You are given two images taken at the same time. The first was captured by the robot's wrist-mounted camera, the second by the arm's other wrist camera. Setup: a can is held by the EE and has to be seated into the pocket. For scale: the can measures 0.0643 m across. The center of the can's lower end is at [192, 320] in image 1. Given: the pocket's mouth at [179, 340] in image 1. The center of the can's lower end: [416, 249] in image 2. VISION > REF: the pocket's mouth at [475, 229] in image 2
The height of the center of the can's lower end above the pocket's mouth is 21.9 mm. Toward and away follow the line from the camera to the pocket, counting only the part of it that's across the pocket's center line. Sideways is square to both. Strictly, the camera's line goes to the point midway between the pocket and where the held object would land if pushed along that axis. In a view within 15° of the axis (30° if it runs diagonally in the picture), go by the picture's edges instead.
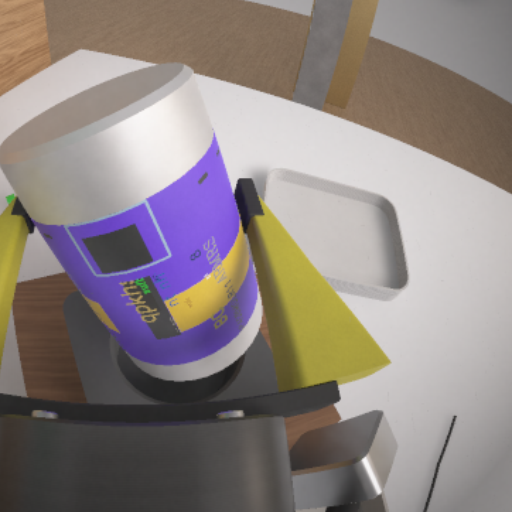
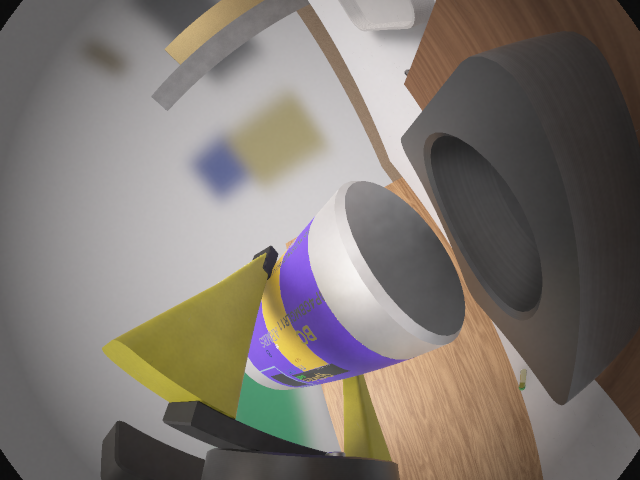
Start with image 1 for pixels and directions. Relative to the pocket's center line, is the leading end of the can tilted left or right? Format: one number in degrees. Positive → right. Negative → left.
27

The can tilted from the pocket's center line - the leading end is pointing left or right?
right

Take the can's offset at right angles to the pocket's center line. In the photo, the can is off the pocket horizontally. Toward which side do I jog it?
The left side

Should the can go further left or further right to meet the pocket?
left
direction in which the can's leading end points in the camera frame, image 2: [0.55, -0.57, -0.61]
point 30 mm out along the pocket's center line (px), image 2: [400, 271]

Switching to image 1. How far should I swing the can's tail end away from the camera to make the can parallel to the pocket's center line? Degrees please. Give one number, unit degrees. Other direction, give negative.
-7
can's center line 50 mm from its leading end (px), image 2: [329, 309]
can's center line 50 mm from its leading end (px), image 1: [153, 239]
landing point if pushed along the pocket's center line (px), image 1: [186, 336]
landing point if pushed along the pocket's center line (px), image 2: [470, 218]

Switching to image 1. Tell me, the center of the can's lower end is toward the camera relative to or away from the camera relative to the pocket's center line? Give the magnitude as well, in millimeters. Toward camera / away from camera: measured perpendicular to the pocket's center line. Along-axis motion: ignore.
away, 3.3 mm
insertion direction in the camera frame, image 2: [0.84, -0.47, -0.25]
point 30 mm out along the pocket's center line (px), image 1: [186, 317]

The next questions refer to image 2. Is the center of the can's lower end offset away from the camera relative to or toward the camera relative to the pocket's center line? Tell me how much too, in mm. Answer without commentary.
toward, 0.6 mm

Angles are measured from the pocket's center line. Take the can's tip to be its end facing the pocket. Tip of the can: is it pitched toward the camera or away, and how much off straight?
Toward, 27°

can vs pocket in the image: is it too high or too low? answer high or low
high

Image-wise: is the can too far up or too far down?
Too far up
